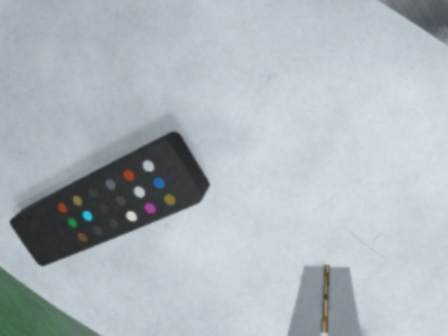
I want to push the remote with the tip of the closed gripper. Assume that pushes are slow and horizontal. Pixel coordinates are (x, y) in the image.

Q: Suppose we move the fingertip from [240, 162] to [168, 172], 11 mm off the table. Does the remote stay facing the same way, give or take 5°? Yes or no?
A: Yes
